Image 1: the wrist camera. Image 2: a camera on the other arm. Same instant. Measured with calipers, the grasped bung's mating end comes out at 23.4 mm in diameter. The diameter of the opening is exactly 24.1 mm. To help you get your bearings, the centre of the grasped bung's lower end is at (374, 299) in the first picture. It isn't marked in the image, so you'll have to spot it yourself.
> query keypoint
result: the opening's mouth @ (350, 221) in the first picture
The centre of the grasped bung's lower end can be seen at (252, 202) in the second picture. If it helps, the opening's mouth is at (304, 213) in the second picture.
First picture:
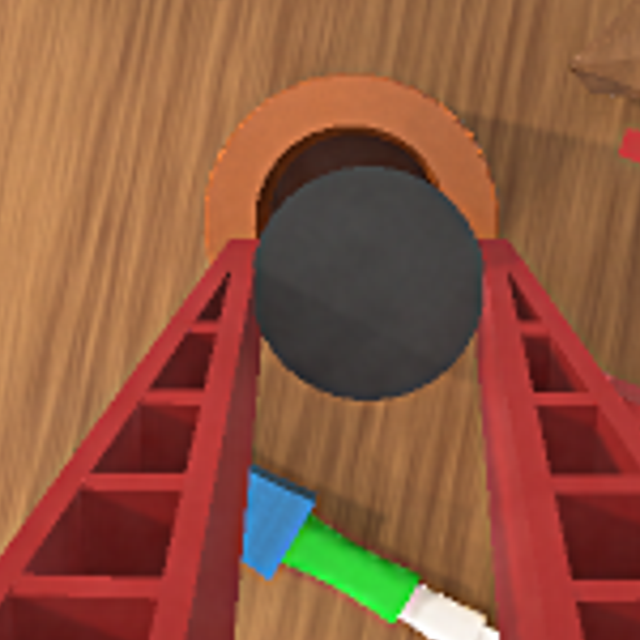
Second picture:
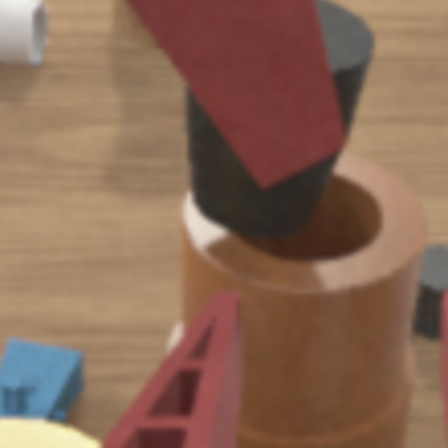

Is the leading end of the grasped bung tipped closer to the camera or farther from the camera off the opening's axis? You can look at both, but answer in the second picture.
closer
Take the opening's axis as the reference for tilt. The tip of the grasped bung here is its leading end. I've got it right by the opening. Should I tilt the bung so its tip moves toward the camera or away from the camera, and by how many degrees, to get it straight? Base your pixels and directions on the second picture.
Tip away from the camera, 3°
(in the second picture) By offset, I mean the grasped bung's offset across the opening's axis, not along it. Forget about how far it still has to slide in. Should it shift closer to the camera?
No
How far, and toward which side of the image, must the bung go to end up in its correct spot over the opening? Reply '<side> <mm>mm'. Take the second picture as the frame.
right 7.9mm
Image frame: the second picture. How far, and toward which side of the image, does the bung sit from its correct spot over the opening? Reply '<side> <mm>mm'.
left 7.9mm
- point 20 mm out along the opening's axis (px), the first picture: (347, 223)
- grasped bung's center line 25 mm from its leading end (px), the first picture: (368, 285)
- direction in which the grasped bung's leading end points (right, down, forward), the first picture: [0.07, 0.09, 0.99]
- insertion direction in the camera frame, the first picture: [0.05, -0.03, 1.00]
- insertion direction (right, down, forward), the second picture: [-0.06, 0.76, 0.64]
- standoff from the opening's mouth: 5.7 mm
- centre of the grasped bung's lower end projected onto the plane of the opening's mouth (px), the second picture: (250, 233)
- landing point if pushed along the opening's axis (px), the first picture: (375, 297)
